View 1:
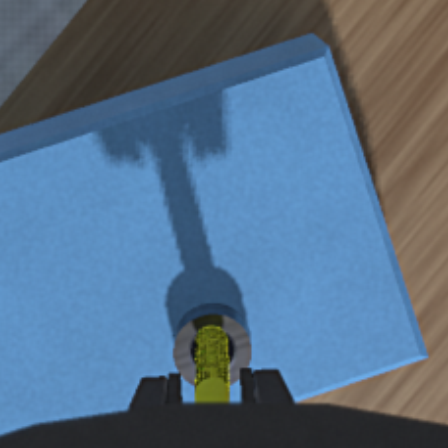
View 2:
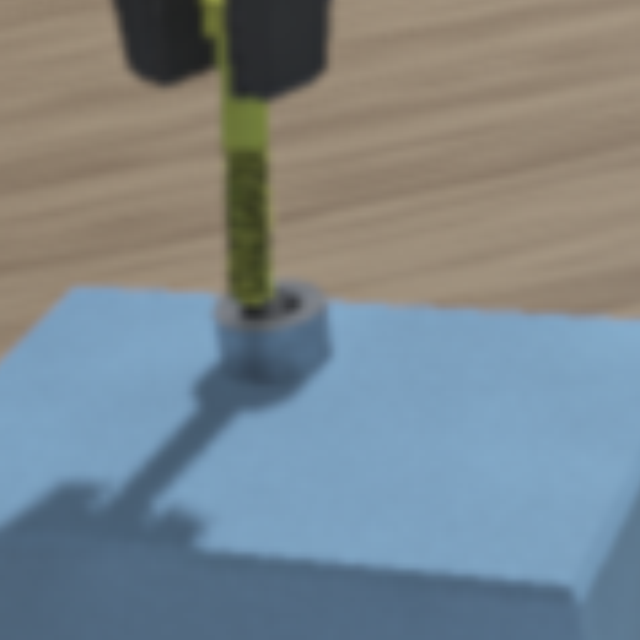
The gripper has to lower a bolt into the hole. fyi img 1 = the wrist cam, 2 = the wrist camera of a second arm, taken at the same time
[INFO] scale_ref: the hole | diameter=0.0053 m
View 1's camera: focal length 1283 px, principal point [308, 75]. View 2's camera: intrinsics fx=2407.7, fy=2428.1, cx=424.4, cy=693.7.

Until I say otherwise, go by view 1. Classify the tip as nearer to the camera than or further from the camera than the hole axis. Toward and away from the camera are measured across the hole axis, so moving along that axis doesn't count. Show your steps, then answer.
View 1: tip at [211, 339], hole at [212, 352]
View 2: tip at [250, 296], hole at [269, 304]
Let g be the gap along the axis, d the offset away from view 1's camera, and s the offset to the right in view 1
s ≈ -0.1 mm
In view 1 it looks -1.5 mm out along the axis: 0.31 g + 0.95 d = -1.5
In view 2 it looks 0.9 mm out along the axis: 0.9 g + 0.31 d + 0.3 s = 0.9
Solving: g = 1.8 mm, d = -2.2 mm
Answer: Nearer
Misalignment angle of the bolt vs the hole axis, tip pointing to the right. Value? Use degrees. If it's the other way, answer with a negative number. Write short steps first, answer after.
Tip at [211, 339]
10 mm back along its center line: [212, 380]
If it were straight, that would be at [211, 366]
The difference has a component of 0.3 px to the right
At about 8.84 px/mm, that's 0.3 / 8.84 = 0.0 mm
Its tail end leans asin(0.0 / 10) = 0° that way
Answer: 0
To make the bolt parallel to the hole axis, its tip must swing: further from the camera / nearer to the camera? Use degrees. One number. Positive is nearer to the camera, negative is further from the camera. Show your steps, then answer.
If it were straight, the bolt would be seen about 17° from end-on
It's seen about 27° from end-on
Its tail end leans 27 - 17 = 10° further from the camera, so its tip points nearer to the camera
Answer: -10
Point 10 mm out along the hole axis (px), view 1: [212, 379]
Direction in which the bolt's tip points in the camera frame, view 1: [-0.08, -0.27, 0.96]
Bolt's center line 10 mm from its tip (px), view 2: [246, 177]
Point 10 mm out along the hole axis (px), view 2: [251, 192]
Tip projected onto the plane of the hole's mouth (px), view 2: [253, 315]
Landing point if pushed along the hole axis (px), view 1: [211, 335]
